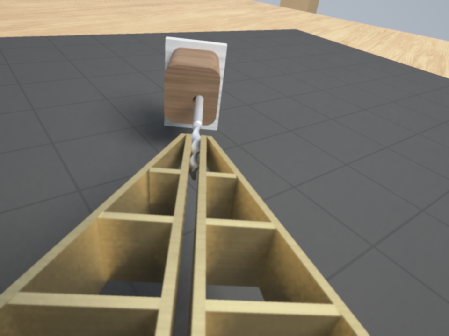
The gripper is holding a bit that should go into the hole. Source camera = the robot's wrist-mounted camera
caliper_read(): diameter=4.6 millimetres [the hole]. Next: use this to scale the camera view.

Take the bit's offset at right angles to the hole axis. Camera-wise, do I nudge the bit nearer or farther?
farther
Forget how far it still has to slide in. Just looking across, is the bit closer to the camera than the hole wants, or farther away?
closer
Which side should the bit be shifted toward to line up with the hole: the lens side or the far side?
the far side
